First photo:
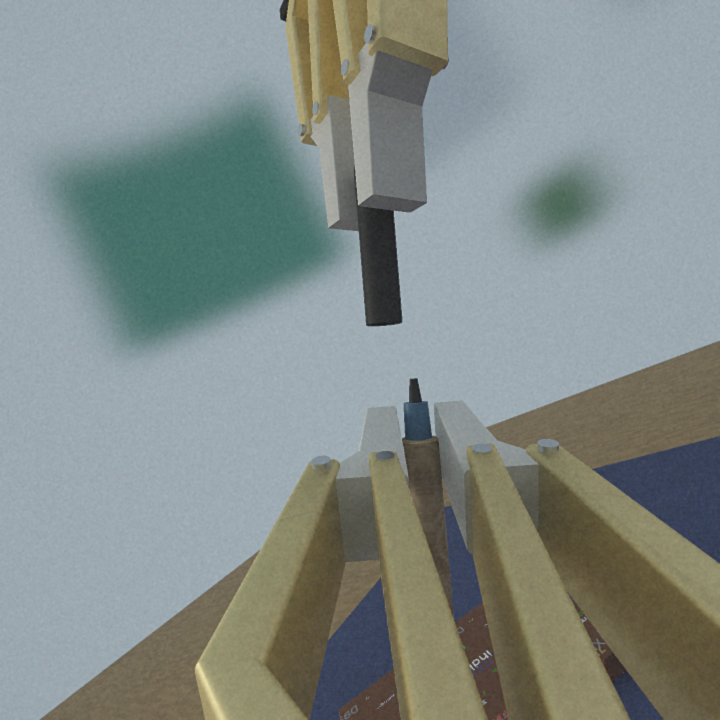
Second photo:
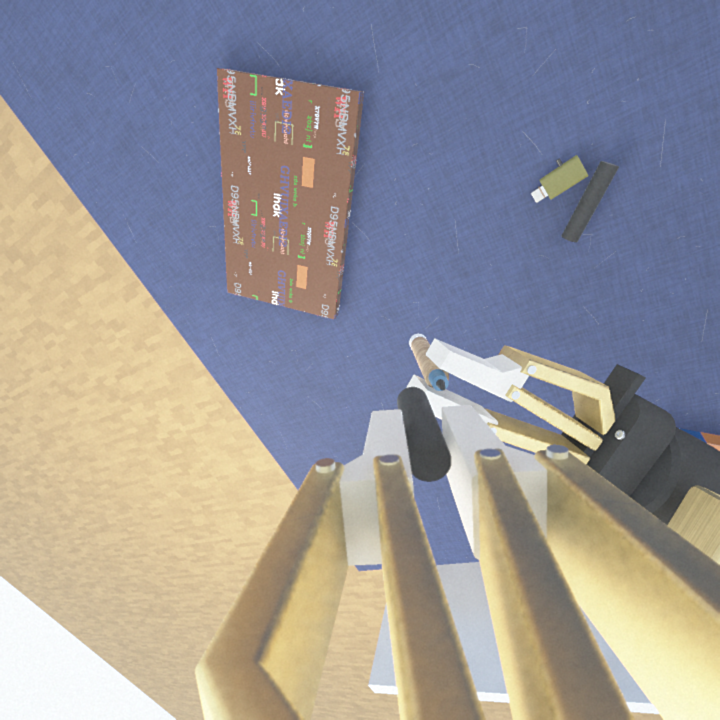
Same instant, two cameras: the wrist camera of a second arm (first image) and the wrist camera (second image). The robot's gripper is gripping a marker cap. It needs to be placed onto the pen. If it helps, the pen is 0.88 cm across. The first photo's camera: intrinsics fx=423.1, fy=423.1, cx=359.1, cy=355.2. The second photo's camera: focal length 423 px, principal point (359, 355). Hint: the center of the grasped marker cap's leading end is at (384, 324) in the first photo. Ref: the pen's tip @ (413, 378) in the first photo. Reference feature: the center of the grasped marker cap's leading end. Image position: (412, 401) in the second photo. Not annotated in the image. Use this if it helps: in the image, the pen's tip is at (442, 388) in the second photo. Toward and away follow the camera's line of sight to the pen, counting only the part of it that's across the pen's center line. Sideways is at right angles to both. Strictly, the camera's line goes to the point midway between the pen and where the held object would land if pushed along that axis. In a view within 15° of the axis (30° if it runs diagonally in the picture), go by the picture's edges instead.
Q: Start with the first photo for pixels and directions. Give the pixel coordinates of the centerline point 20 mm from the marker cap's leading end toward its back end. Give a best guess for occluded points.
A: (379, 269)

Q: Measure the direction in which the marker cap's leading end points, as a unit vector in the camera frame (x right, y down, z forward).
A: [0.08, 1.00, -0.02]

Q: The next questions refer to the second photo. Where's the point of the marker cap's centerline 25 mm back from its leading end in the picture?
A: (418, 422)

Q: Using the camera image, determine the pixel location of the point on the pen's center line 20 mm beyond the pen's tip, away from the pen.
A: (450, 401)

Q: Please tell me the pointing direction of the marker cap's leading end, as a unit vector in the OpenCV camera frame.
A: [0.03, -0.21, 0.98]

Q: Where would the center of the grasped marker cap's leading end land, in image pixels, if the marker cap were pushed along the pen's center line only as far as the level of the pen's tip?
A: (408, 388)

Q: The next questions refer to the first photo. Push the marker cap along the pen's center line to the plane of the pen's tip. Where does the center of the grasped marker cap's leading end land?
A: (388, 378)

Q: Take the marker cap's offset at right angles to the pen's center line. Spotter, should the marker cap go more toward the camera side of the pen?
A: Yes

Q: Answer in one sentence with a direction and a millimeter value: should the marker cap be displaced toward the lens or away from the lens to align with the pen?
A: It should be displaced 13.6 mm toward the lens.
